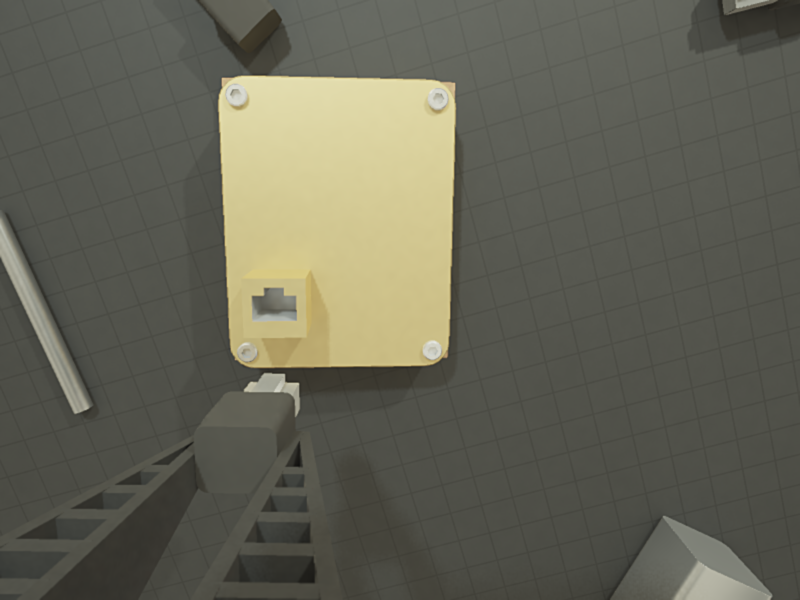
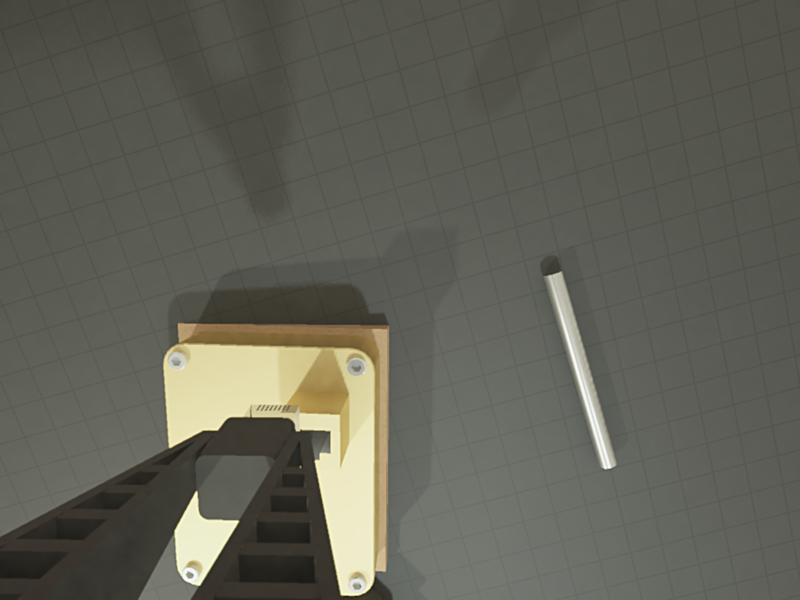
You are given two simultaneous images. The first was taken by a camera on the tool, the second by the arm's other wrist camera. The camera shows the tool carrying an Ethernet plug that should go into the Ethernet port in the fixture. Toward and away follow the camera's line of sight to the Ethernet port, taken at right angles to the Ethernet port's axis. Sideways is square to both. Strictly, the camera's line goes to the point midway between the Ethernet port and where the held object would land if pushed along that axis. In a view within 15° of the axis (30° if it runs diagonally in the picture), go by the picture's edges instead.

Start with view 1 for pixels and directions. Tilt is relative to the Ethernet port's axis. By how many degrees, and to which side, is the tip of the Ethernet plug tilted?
3.8° to the right

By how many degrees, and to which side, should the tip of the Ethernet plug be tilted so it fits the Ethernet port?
3.8° to the left

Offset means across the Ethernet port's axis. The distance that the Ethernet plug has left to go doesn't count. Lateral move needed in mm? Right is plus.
-10.3 mm

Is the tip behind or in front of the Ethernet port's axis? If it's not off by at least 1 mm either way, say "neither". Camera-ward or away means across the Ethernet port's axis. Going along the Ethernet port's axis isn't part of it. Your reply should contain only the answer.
Behind

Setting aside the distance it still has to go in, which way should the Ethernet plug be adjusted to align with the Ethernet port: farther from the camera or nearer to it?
Nearer
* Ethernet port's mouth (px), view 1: (274, 308)
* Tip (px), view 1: (275, 395)
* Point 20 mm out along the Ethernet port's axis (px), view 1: (261, 326)
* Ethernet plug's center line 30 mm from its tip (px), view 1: (240, 453)
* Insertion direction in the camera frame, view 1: [-0.06, -0.19, 0.98]
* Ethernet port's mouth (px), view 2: (310, 441)
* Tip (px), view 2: (275, 417)
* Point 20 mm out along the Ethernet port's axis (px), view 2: (291, 476)
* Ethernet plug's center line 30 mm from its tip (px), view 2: (241, 481)
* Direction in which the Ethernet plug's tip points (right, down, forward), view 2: [0.01, -0.18, 0.98]
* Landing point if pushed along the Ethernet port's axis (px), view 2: (298, 385)
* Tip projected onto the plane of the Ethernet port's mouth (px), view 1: (286, 366)
